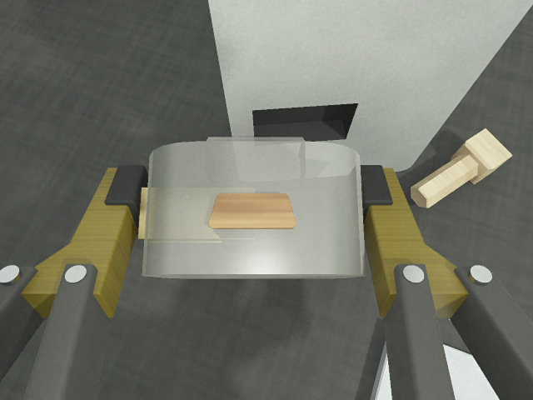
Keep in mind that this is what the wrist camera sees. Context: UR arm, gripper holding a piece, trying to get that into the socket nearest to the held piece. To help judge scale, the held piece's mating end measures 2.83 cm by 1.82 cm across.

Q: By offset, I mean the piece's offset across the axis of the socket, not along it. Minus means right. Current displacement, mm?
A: 14.7 mm
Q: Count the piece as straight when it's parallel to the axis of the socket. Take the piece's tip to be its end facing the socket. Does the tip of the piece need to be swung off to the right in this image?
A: No.
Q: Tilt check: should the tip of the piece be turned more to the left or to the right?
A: left
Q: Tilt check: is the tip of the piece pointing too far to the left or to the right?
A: right
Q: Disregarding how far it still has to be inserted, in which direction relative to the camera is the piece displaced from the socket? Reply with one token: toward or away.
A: away
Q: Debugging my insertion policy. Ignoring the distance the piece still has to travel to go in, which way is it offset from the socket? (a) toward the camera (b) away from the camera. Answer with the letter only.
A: b
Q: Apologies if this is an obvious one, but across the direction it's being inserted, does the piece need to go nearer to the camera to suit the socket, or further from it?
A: nearer
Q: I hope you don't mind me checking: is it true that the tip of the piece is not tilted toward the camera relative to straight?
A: No
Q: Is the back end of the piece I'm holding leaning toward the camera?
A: No.
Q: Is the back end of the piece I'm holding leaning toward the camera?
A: No.
